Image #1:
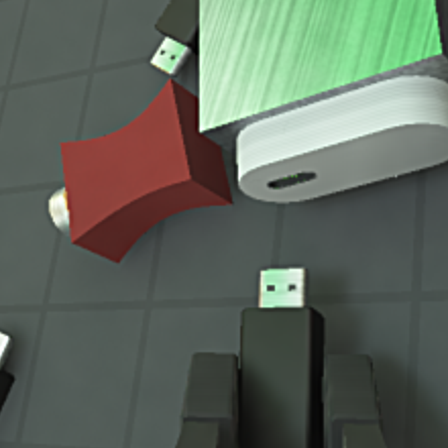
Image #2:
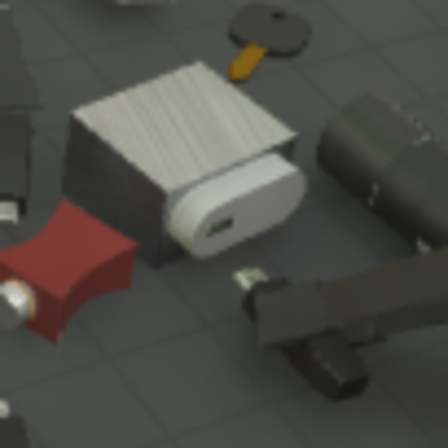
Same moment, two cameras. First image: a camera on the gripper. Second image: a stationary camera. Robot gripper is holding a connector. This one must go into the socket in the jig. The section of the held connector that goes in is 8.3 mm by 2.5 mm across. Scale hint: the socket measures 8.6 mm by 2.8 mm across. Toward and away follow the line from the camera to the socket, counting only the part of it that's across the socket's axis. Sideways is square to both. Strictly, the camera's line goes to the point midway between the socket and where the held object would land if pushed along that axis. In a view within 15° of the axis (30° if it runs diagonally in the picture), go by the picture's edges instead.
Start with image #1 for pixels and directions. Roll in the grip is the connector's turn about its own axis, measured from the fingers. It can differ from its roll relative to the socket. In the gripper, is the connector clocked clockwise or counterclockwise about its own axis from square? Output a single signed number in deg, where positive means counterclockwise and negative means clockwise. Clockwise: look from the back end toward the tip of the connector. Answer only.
+18

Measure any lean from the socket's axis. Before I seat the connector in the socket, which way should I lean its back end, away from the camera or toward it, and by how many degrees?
Toward the camera, by 6 degrees.

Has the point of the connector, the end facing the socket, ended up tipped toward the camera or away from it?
Toward the camera

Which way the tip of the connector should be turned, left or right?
It should be turned to the left.

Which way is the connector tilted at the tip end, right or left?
Right

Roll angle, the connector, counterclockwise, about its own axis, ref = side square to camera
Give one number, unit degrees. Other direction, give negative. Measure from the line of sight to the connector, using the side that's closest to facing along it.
+18

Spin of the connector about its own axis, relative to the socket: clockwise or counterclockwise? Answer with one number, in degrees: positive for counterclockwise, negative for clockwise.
-13

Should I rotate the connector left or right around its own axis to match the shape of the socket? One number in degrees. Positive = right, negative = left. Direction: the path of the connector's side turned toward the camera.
-13

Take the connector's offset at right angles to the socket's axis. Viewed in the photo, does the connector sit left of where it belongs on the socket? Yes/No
Yes

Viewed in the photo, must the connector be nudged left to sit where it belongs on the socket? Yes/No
No

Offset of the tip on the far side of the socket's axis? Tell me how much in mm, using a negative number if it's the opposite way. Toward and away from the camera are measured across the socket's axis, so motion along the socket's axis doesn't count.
+4.3

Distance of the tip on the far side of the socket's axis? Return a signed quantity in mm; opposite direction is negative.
+4.3

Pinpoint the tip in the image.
x=284, y=270

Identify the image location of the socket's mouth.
x=291, y=180

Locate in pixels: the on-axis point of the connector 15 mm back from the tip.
x=282, y=361

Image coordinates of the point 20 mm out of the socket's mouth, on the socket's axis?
x=297, y=293

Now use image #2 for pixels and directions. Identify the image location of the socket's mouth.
x=219, y=226

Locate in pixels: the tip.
x=246, y=273

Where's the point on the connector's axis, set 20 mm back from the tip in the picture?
x=294, y=326

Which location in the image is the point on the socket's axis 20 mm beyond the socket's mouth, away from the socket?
x=274, y=272

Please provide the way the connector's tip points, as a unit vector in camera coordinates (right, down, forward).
[-0.56, -0.59, 0.58]

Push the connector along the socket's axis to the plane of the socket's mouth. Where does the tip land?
x=207, y=240

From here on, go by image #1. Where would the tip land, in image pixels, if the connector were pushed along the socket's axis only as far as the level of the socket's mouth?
x=280, y=191
